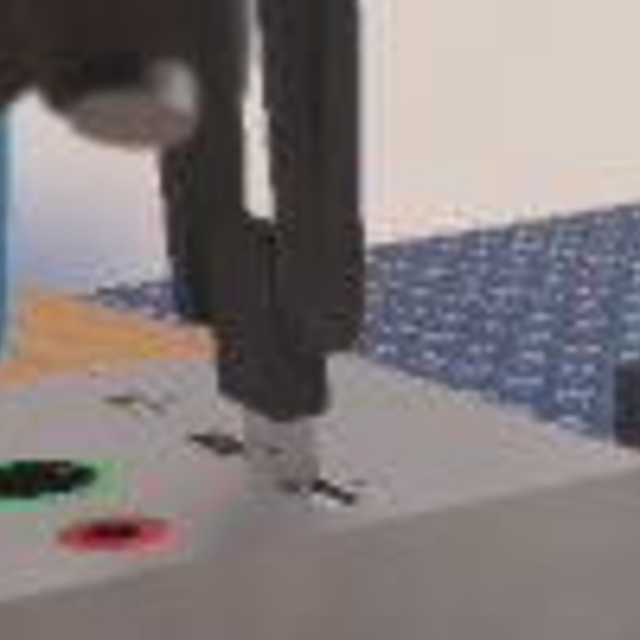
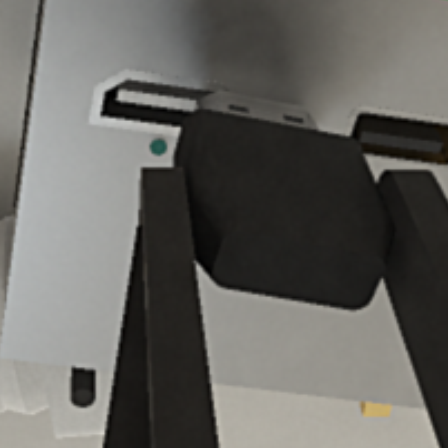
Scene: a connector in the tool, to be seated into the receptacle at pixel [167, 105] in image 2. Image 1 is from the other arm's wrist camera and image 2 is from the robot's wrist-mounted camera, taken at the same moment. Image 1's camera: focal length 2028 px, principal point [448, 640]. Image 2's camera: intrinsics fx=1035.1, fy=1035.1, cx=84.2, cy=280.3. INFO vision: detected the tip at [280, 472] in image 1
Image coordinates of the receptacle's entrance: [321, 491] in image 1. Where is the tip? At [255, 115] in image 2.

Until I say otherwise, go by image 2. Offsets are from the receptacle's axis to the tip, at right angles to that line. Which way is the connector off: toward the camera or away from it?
Away from the camera, 3.2 mm.
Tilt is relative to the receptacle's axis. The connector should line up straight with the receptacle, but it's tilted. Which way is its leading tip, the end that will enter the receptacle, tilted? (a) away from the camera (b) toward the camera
a
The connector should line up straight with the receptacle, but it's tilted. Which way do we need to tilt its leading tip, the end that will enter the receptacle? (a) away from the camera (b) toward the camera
b
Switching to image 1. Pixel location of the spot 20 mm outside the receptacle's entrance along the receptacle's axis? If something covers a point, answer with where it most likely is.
[312, 330]
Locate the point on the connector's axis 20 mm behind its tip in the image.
[265, 316]
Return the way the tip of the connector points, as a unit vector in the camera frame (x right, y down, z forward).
[0.06, 0.92, 0.38]
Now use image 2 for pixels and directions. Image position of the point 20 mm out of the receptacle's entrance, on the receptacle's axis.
[178, 203]
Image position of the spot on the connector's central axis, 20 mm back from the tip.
[280, 207]
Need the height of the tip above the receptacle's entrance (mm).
0.3 mm
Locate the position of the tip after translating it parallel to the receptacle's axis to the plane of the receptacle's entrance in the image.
[254, 114]
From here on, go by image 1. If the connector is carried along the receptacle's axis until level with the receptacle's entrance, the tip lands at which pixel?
[280, 474]
